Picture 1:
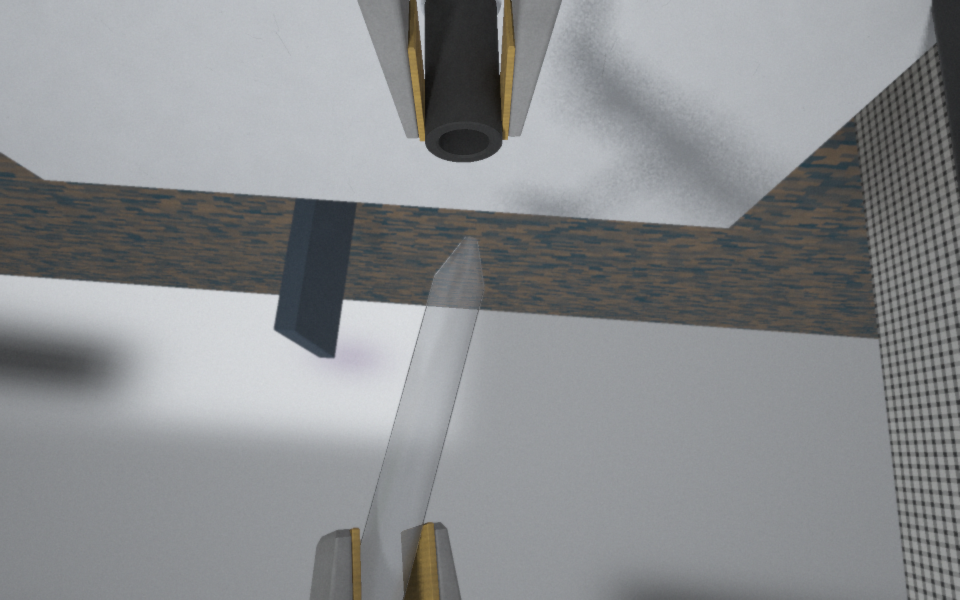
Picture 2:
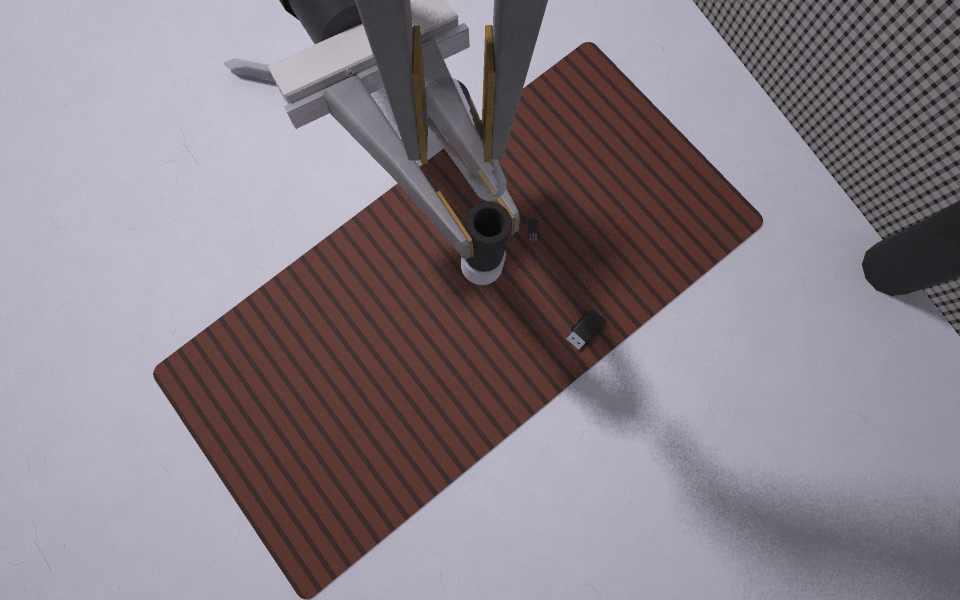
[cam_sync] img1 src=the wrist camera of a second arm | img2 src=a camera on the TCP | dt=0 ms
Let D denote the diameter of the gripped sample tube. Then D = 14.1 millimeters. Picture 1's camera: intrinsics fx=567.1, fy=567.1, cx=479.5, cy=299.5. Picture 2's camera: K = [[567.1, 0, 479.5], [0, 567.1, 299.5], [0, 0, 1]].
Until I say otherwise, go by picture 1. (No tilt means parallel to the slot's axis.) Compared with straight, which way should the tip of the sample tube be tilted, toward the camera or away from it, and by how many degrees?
Away from the camera, 4.3°

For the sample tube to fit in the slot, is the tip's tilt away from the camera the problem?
No

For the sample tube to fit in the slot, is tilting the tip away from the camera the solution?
Yes

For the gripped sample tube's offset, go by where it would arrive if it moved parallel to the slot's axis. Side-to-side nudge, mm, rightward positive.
-1 mm

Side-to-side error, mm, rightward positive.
1 mm

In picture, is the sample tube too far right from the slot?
Yes

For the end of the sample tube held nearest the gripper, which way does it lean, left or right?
left

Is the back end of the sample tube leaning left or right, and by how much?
Left, 16.0°

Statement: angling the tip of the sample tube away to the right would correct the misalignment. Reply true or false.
false

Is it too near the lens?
Yes

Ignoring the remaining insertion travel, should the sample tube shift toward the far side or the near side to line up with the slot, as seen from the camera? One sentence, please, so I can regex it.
It should shift toward the far side.

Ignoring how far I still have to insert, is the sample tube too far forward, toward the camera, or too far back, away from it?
It's too far forward.
